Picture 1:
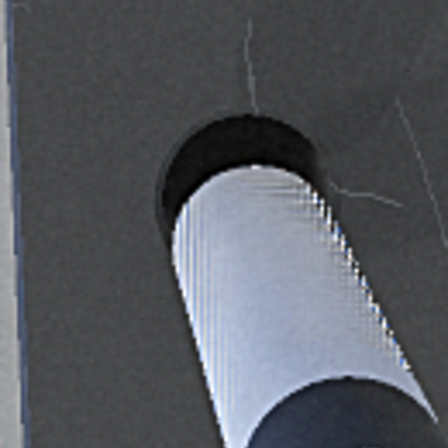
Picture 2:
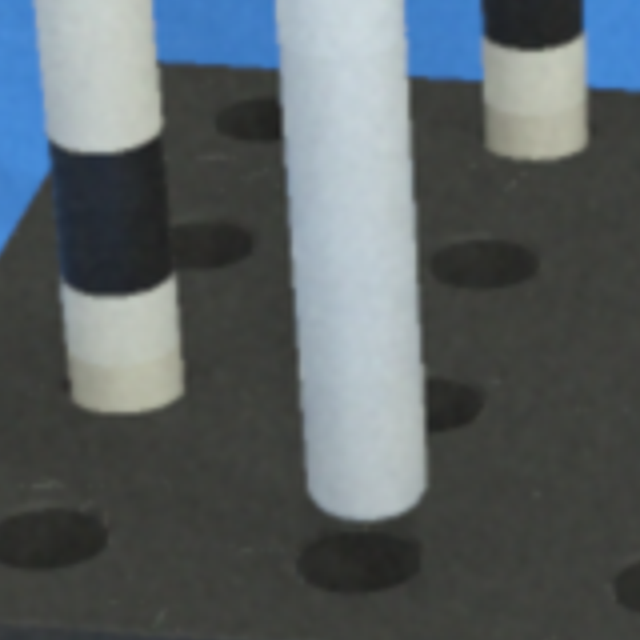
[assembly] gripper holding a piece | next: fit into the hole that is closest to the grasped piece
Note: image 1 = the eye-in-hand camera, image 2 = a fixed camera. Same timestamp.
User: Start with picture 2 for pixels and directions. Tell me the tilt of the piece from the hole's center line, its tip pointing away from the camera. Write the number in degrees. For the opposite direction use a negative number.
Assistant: 0.0
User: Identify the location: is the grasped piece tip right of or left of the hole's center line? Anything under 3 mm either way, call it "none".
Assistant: none
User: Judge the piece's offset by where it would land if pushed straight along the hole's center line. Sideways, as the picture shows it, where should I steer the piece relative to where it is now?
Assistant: Further left
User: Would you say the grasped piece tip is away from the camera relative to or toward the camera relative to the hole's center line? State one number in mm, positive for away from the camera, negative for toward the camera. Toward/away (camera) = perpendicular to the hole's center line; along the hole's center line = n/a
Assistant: -1
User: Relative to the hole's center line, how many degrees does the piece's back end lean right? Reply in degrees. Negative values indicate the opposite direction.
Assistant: 0.0
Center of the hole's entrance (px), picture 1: (248, 200)
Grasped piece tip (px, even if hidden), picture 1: (254, 244)
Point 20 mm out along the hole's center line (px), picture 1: (276, 269)
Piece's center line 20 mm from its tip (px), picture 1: (283, 319)
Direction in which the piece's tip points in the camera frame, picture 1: [-0.13, -0.32, 0.94]
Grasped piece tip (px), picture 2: (367, 492)
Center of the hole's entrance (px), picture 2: (358, 557)
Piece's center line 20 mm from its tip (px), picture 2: (356, 296)
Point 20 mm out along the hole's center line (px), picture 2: (346, 366)
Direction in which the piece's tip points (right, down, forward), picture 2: [0.01, 0.81, 0.58]
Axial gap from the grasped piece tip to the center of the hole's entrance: 7 mm
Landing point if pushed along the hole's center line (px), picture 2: (371, 560)
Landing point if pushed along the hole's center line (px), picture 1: (244, 219)
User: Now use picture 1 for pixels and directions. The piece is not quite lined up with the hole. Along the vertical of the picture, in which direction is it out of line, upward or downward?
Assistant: Downward
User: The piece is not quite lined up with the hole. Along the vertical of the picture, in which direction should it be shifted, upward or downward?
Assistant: Upward
